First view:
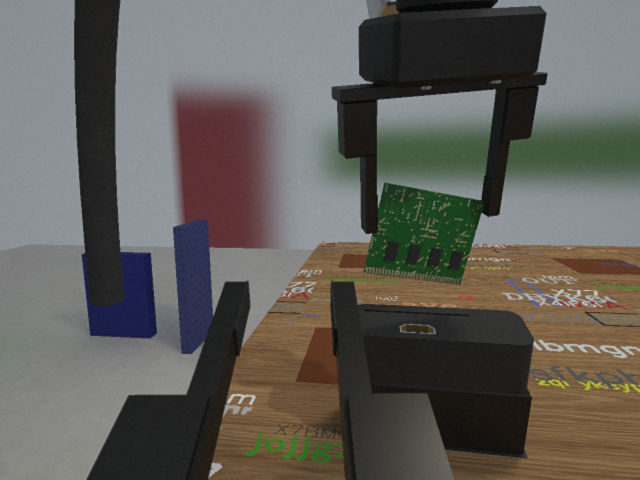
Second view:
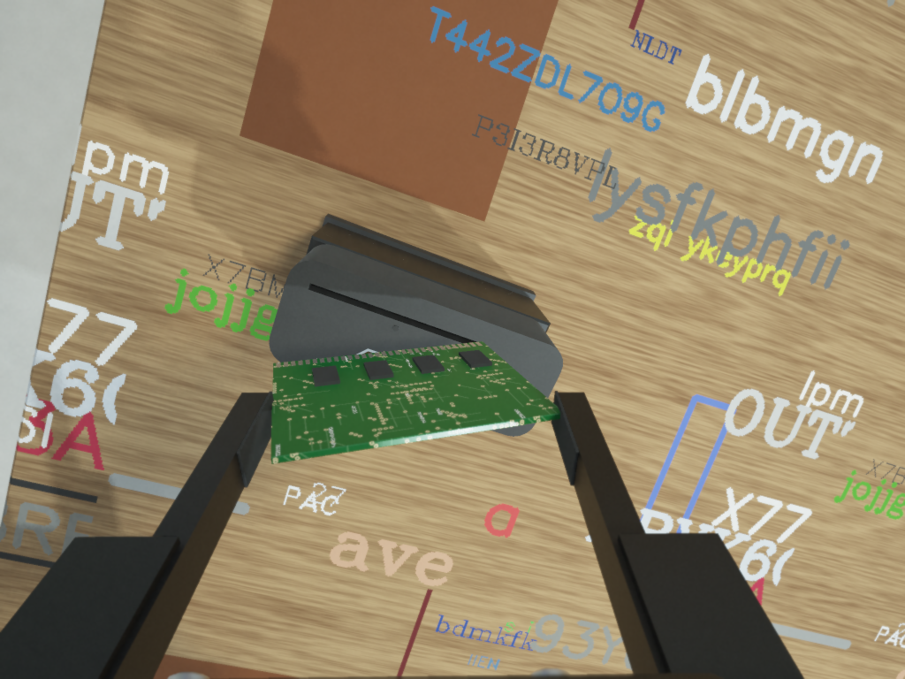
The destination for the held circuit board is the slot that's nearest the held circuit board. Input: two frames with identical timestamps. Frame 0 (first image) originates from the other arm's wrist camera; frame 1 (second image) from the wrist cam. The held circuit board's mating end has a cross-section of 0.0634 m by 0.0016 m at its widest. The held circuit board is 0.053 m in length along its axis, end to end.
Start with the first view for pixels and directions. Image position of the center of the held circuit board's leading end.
(413, 278)
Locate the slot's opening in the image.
(415, 312)
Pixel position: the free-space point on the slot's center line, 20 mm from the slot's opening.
(416, 283)
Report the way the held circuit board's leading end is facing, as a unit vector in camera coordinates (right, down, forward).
[-0.20, 0.95, 0.24]
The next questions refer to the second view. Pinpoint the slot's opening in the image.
(399, 318)
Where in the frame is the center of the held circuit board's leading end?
(383, 353)
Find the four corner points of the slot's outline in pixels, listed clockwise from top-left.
(311, 283), (484, 344), (482, 350), (309, 289)
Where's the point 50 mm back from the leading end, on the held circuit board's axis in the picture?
(426, 430)
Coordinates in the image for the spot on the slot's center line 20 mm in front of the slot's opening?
(397, 337)
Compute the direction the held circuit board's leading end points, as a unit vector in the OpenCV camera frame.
[-0.30, -0.30, 0.90]
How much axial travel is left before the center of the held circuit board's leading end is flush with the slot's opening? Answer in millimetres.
25.1 mm
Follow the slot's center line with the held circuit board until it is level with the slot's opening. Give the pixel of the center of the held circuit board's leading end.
(387, 327)
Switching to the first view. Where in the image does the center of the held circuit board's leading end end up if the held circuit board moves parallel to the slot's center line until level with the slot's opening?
(411, 316)
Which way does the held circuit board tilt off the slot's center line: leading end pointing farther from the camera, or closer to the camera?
closer
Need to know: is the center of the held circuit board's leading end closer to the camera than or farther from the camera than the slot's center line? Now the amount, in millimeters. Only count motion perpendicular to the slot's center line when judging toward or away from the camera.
closer, 4.8 mm
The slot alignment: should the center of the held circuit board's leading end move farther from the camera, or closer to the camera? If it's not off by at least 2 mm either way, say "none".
farther
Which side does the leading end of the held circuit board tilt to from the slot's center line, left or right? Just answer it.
left
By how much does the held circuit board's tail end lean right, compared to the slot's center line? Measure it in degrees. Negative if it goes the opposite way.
12
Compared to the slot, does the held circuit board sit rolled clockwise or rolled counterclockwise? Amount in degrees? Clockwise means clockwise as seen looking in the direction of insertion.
counterclockwise, 21 degrees
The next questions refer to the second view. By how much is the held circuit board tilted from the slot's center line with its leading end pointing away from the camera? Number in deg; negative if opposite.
3
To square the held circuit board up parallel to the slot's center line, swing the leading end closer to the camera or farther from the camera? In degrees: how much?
closer, 3 degrees
